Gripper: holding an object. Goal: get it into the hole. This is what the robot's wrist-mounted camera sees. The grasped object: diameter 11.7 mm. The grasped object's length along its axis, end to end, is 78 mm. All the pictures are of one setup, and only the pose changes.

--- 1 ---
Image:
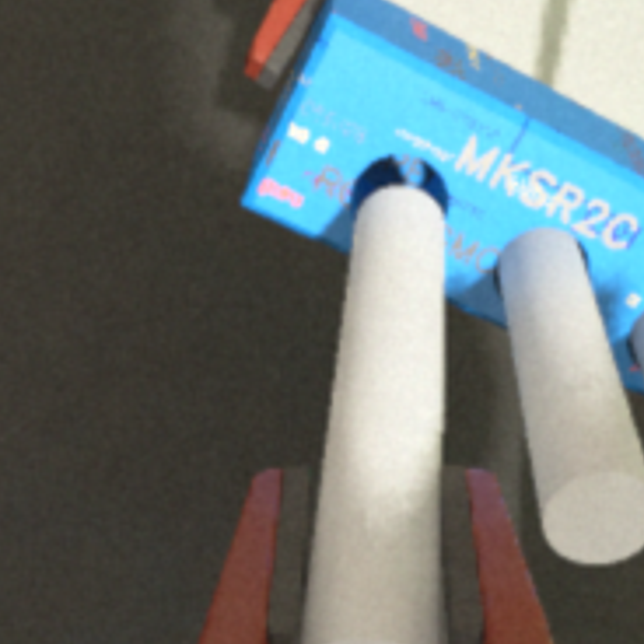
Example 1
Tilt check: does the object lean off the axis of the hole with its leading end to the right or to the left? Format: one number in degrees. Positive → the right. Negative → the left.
2
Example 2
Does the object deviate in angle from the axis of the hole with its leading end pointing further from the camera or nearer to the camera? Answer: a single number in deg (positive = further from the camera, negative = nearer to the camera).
-5

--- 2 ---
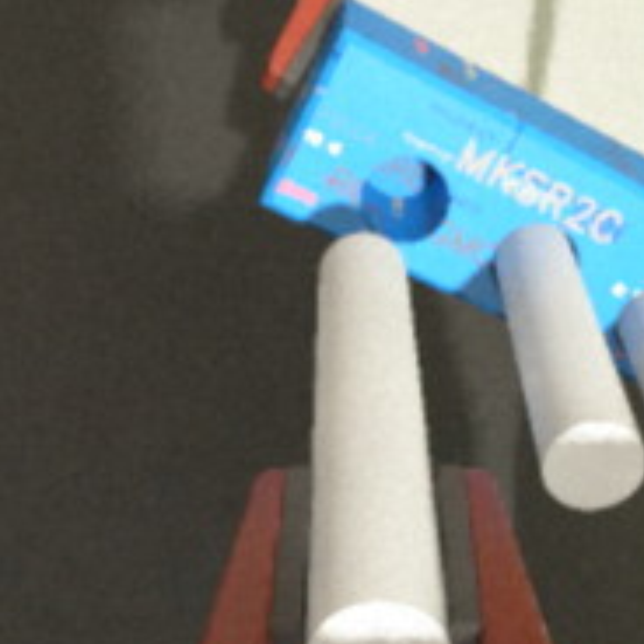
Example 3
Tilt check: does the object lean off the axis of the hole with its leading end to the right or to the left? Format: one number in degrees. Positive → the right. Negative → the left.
-1
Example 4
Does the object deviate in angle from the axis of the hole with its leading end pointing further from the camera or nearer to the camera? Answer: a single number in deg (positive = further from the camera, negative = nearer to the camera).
1
